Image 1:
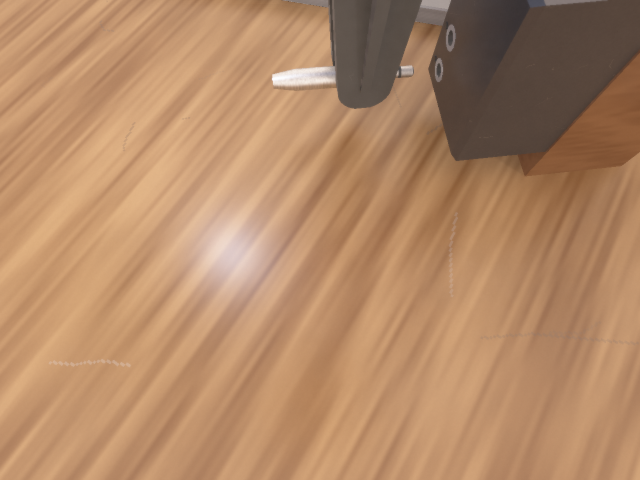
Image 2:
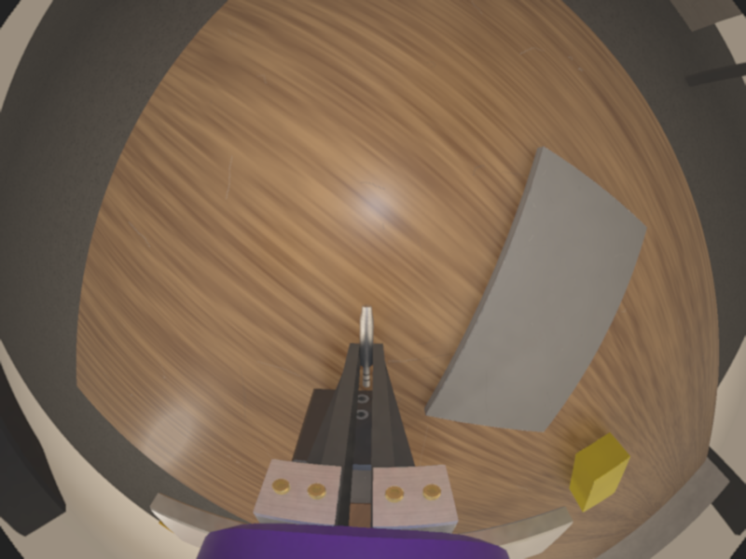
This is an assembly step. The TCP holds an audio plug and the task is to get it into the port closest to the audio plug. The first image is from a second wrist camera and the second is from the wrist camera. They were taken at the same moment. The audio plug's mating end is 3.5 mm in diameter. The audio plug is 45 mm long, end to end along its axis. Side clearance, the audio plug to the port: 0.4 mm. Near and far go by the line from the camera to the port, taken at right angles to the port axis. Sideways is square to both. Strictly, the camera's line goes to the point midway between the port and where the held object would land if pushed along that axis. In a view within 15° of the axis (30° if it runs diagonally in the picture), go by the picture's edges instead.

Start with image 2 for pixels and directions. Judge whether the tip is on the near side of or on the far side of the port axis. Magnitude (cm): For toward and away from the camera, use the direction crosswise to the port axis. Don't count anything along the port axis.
0.17 cm to the far side

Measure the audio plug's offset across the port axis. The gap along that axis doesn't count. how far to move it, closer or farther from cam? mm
closer, 1.7 mm

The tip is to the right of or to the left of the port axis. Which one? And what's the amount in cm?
0.23 cm right

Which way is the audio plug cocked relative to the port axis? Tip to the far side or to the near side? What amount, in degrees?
1 degree to the far side

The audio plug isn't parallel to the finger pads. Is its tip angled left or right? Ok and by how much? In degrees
0 degrees
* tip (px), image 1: (412, 71)
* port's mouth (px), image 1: (438, 70)
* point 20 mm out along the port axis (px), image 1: (376, 76)
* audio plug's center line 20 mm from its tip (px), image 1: (351, 75)
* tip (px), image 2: (366, 385)
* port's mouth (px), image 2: (362, 398)
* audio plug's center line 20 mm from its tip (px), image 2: (366, 353)
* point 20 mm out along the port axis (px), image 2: (361, 367)
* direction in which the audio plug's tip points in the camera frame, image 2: [-0.02, 0.96, 0.27]
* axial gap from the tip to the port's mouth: 0.76 cm
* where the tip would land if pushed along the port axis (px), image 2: (366, 396)
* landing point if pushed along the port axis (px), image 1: (435, 68)
